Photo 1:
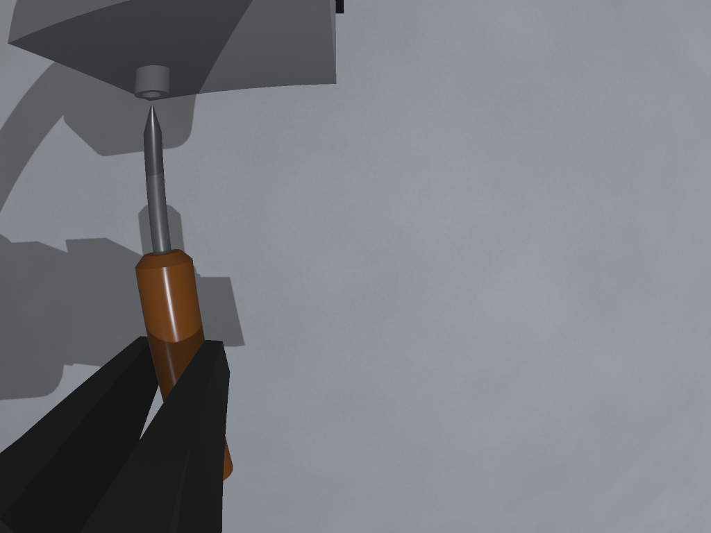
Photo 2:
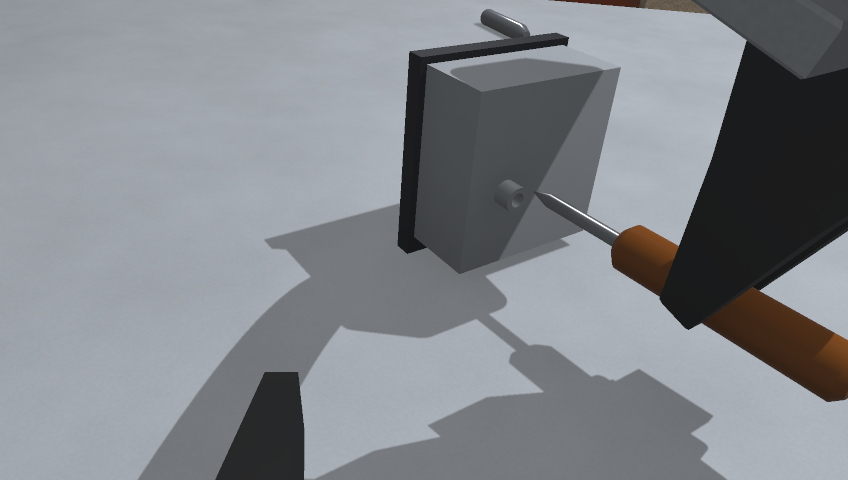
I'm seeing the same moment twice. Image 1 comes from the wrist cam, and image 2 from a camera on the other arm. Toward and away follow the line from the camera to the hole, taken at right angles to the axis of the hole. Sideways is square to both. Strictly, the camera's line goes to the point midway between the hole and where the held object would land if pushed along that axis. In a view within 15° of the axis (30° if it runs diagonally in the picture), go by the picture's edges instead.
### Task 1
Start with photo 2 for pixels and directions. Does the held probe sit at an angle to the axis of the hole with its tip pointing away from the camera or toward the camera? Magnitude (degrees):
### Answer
Toward, 3°
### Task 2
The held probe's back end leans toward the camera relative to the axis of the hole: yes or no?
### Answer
No
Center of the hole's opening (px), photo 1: (151, 94)
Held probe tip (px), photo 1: (152, 105)
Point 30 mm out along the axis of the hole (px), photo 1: (154, 240)
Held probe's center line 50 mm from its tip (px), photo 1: (179, 354)
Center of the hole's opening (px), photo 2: (517, 200)
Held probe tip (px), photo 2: (534, 191)
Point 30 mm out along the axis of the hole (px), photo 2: (602, 254)
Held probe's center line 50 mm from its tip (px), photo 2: (701, 290)
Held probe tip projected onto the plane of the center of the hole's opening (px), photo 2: (525, 186)
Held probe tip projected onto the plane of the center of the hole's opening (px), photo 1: (152, 89)
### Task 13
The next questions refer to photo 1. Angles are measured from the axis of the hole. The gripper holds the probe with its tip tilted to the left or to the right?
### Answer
The tip is tilted to the left.
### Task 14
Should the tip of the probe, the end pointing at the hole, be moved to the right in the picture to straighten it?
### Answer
Yes
